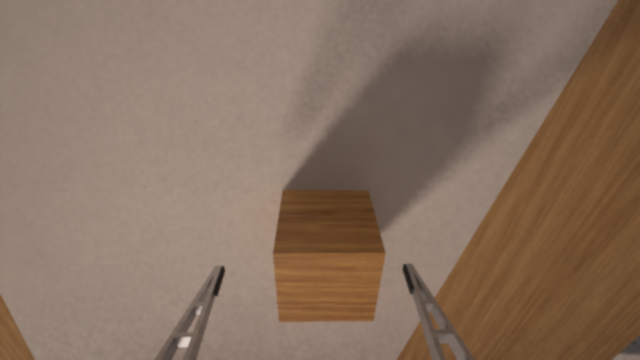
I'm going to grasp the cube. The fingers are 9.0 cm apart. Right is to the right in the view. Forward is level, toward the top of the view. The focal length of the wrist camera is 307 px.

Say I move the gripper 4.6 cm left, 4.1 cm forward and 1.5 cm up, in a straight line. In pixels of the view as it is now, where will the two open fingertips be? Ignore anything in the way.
(81, 226) and (312, 225)

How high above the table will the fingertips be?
5.2 cm

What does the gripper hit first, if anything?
The cube

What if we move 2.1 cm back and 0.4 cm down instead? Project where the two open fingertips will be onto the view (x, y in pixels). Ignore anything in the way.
(233, 288) and (395, 287)

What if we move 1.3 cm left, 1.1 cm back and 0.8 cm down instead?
(208, 271) and (373, 269)
